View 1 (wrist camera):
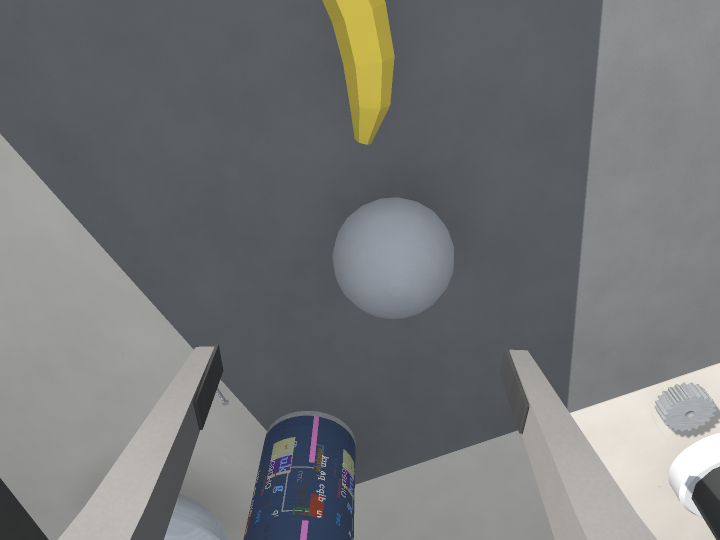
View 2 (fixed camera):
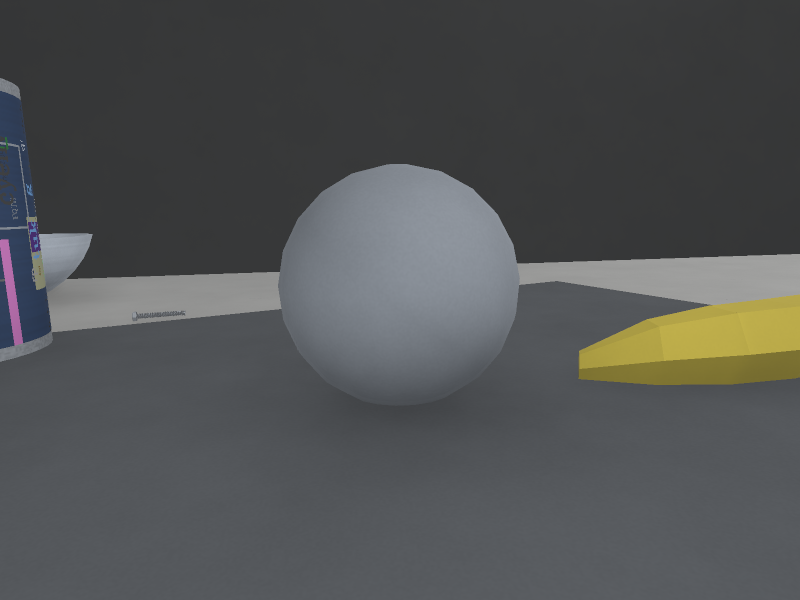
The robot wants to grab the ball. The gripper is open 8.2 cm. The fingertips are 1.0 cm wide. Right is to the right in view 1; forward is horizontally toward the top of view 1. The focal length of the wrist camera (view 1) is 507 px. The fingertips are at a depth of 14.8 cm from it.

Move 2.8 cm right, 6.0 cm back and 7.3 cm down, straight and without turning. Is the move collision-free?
Yes.
